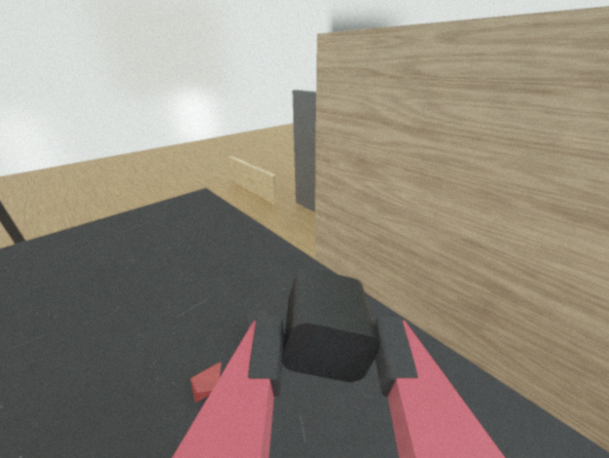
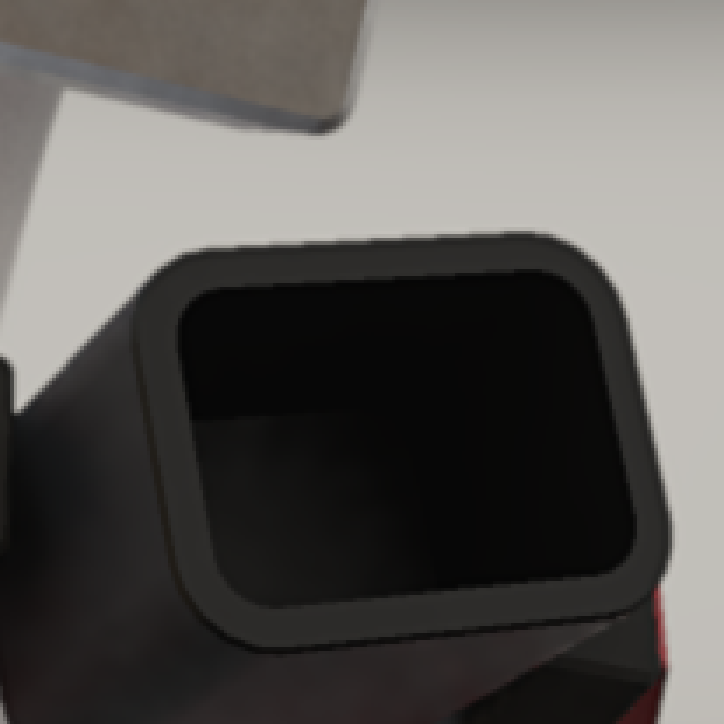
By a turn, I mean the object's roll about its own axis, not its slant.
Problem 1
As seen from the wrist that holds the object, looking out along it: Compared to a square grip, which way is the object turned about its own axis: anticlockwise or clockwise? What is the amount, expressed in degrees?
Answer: clockwise, 16 degrees
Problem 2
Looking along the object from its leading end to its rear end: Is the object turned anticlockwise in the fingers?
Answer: yes
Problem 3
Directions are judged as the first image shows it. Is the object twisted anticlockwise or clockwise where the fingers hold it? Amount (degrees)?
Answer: clockwise, 16 degrees
